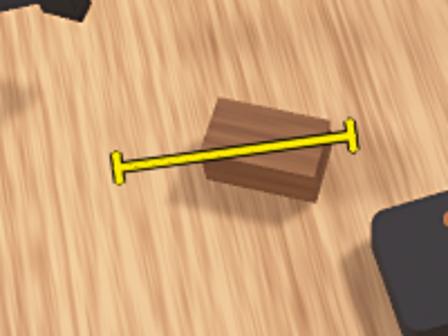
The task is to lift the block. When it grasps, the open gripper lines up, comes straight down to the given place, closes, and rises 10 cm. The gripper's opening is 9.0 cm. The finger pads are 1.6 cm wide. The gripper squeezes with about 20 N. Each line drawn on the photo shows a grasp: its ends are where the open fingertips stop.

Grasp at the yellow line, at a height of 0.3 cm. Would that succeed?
Yes
